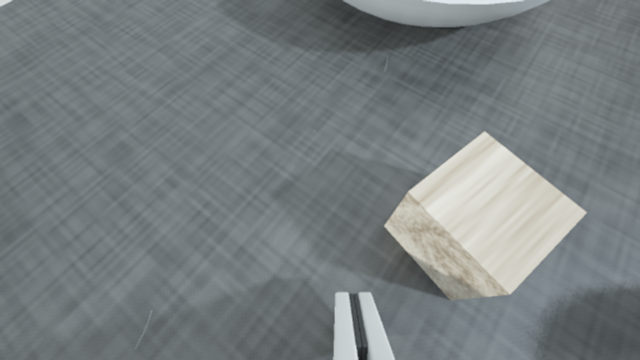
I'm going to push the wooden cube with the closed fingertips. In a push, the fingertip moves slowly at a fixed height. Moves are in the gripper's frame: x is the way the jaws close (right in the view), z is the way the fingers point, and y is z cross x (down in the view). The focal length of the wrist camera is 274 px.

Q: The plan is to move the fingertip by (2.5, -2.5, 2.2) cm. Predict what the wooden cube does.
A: It slides, and turns clockwise by about 25° (seen from above).

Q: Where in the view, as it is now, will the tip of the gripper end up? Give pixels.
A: (412, 224)

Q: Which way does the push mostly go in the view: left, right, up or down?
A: up

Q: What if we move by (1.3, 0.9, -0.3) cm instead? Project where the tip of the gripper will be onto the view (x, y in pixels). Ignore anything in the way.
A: (390, 349)

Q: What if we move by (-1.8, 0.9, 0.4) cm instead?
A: (302, 332)
